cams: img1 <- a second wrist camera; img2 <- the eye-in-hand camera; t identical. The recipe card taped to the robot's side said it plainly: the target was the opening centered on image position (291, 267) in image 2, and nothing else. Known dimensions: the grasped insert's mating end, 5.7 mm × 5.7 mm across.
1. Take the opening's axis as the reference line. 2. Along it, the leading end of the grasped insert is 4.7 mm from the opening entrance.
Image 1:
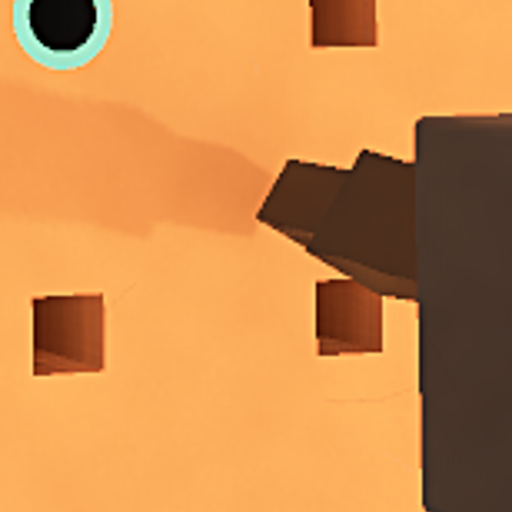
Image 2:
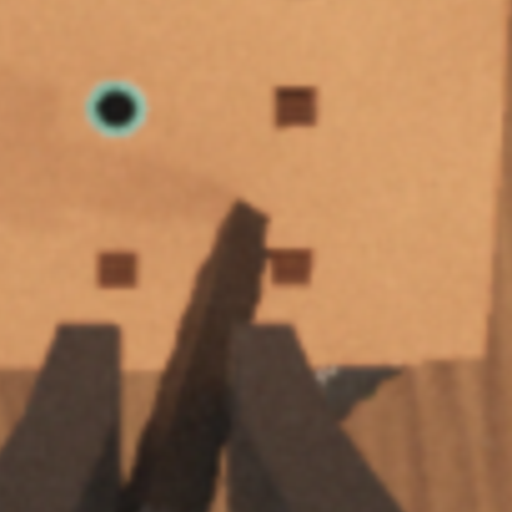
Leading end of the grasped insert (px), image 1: (298, 205)
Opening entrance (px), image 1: (349, 316)
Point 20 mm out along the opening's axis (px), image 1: (499, 350)
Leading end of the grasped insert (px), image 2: (244, 220)
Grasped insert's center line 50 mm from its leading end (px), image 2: (195, 396)
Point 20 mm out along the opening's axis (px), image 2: (304, 329)
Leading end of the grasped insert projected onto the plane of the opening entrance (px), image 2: (242, 208)
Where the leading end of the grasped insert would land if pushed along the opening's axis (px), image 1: (268, 200)

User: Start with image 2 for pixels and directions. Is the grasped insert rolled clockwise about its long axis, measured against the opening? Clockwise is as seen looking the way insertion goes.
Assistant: Yes

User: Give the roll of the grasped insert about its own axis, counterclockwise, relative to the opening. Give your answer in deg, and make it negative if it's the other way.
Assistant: -32

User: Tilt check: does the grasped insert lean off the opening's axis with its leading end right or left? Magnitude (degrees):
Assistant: Right, 10 degrees

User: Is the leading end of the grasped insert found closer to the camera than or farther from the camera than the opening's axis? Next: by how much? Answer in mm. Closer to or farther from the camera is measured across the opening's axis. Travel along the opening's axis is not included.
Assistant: Closer, 11.5 mm

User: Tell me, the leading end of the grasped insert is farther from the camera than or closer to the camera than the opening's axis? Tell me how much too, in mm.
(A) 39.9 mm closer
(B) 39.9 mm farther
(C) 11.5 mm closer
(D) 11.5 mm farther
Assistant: C

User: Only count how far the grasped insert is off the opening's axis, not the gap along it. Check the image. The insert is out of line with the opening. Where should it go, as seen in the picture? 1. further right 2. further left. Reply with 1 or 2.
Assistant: 1

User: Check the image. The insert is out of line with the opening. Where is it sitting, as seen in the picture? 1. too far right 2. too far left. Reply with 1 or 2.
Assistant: 2

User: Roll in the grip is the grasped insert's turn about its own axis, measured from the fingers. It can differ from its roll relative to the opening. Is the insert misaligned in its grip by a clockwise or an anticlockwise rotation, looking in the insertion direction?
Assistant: Clockwise

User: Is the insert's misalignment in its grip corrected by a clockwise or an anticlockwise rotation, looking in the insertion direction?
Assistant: Anticlockwise
